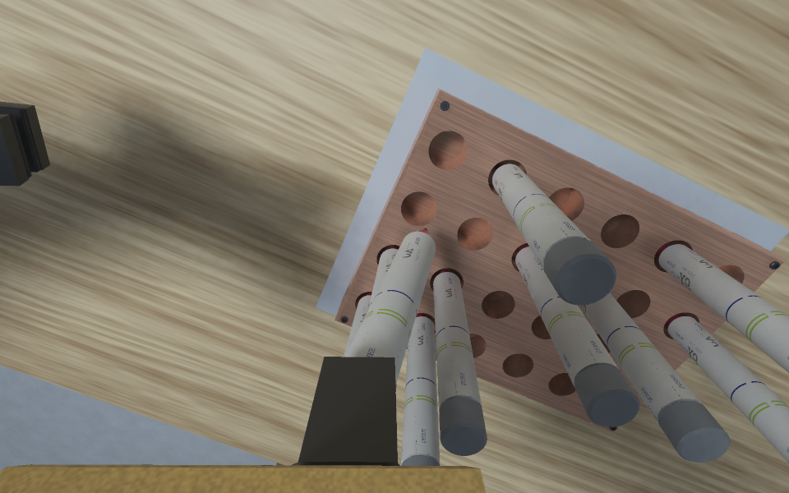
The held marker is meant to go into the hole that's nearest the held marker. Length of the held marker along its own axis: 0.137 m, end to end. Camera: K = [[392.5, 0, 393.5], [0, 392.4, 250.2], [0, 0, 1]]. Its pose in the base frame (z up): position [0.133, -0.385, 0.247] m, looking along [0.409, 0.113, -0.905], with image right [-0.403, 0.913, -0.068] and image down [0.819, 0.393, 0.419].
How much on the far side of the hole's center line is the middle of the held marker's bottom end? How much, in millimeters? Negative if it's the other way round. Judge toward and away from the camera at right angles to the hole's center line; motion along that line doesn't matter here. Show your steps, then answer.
Leading end at (425, 229), hole at (418, 209)
Gap along the axis ≈ 16.9 mm
Pushed straight in, it lands at (425, 218)
Its miss has a component of 9.7 px farther from the camera
Scale that way ≈ 1.65 px/mm
Offset = 9.7 / 1.65 = 5.9 mm
Answer: +5.9
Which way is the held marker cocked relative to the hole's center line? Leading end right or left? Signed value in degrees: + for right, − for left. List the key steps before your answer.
Leading end at (425, 229)
50 mm back along its center line: (408, 273)
If it were straight, that would be at (426, 273)
The difference has a component of 17.6 px left
At about 2.36 px/mm, that's 17.6 / 2.36 = 7.5 mm
Its back end leans asin(7.5 / 50) = 9° that way, so its leading end points right
Answer: +9
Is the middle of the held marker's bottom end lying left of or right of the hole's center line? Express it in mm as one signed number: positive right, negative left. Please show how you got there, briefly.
Leading end at (425, 229), hole at (418, 209)
Gap along the axis ≈ 16.9 mm
Pushed straight in, it lands at (425, 218)
Its miss has a component of 6.6 px right
Scale that way ≈ 1.74 px/mm
Offset = 6.6 / 1.74 = 3.8 mm
Answer: +3.8
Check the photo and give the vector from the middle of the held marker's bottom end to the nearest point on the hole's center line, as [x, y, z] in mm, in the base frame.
[-3.7, -5.9, 0.0]
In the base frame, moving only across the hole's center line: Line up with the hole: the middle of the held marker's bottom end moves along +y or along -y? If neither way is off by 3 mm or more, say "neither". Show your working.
Move right ≈ -3.8 mm, along [-0.42, 0.91, 0.00]
Move farther from the camera ≈ -5.9 mm, along [0.91, 0.42, 0.00]
y: -3.8 × 0.91 + -5.9 × 0.42 = -5.9 mm
Answer: -y
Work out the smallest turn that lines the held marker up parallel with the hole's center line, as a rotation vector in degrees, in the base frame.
[-8, -4, 0]
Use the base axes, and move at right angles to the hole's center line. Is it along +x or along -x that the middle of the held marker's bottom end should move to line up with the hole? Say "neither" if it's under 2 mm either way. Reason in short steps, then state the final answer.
Move right ≈ -3.8 mm, along [-0.42, 0.91, 0.00]
Move farther from the camera ≈ -5.9 mm, along [0.91, 0.42, 0.00]
x: -3.8 × -0.42 + -5.9 × 0.91 = -3.8 mm
Answer: -x
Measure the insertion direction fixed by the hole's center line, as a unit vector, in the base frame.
[0.00, 0.00, -1.00]
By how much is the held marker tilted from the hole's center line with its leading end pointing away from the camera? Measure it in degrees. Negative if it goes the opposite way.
0
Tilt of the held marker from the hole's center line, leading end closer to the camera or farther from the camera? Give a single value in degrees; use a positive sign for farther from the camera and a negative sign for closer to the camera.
0
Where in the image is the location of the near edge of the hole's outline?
(419, 191)
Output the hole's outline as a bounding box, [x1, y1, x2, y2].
[400, 191, 437, 225]
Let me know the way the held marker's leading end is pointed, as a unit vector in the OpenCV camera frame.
[0.22, -0.42, 0.88]
